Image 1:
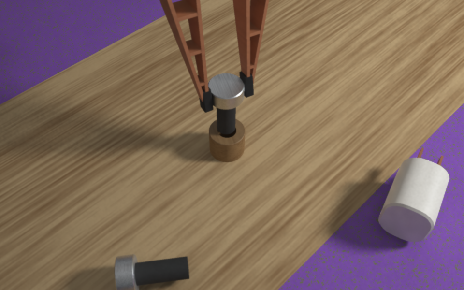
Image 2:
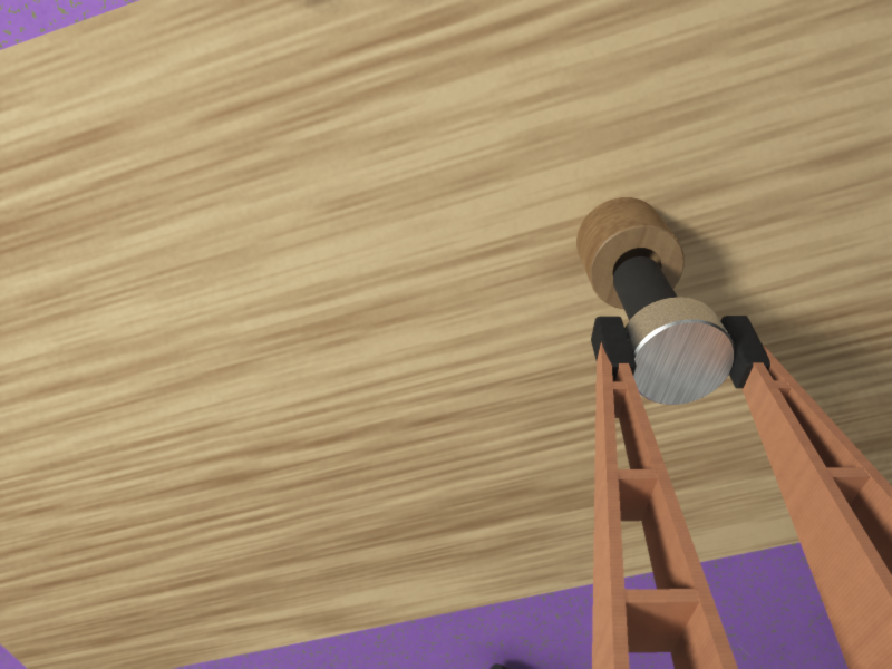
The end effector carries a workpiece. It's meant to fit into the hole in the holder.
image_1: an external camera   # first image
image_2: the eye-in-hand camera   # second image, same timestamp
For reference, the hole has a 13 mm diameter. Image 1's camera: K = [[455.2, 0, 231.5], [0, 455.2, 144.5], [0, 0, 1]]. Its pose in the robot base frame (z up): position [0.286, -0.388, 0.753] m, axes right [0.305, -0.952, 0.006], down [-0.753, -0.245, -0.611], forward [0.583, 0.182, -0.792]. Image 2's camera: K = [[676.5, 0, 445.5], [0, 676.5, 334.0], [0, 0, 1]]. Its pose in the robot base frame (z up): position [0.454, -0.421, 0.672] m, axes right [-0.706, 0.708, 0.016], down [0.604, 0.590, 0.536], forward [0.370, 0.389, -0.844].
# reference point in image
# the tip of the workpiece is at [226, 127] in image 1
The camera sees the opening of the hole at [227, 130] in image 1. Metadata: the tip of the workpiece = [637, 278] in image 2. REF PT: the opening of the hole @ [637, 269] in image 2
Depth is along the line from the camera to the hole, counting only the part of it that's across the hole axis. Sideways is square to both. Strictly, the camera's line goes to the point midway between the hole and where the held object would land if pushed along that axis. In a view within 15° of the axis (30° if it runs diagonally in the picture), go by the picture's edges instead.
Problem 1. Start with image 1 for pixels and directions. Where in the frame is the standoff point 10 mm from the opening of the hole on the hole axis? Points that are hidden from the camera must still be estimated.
[226, 120]
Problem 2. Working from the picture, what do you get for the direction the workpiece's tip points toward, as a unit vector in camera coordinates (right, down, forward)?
[-0.01, 0.62, 0.79]
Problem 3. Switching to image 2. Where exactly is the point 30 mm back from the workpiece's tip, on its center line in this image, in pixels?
[669, 340]
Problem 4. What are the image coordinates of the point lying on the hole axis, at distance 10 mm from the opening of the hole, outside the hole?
[647, 287]
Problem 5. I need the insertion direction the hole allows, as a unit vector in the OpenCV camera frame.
[-0.02, -0.54, 0.84]
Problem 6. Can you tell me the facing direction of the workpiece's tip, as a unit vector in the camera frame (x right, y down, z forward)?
[-0.01, -0.54, 0.84]
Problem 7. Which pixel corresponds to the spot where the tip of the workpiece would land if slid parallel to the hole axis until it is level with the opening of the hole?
[635, 275]
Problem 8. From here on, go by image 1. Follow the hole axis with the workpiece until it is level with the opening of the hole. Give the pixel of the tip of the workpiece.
[226, 128]
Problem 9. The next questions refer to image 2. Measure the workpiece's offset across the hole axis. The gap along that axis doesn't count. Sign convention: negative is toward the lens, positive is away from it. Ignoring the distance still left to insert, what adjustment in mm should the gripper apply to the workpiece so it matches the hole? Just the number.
-1.3
